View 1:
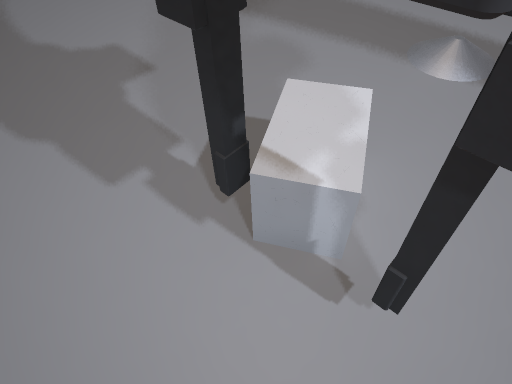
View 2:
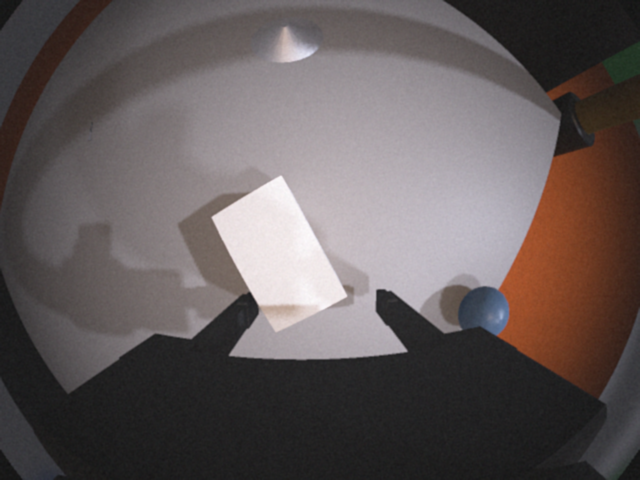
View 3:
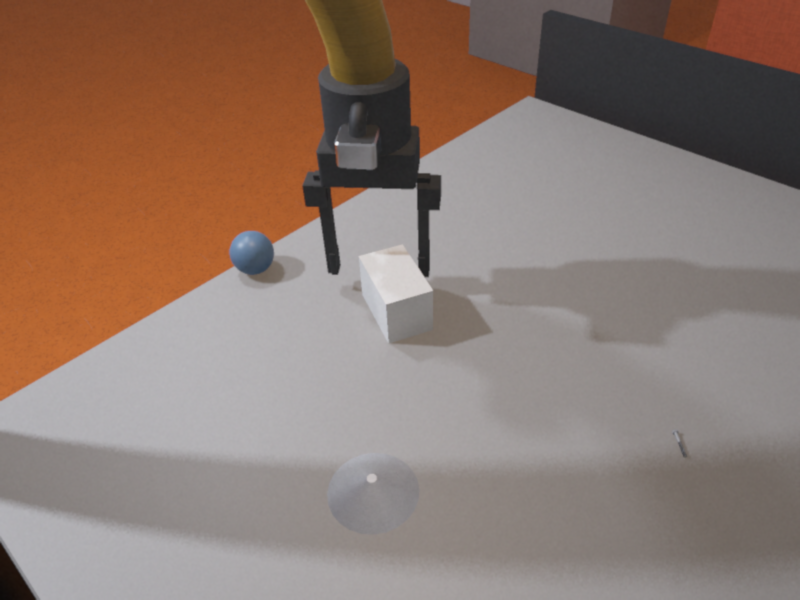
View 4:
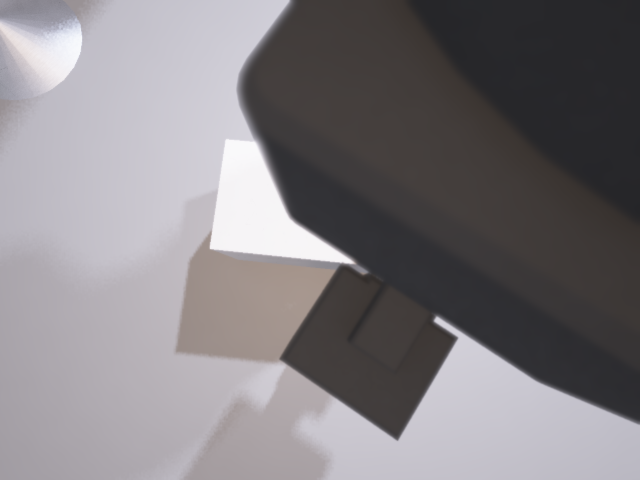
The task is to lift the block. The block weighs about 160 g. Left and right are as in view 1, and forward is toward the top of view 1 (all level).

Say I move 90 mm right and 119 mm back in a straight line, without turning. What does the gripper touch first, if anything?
The block
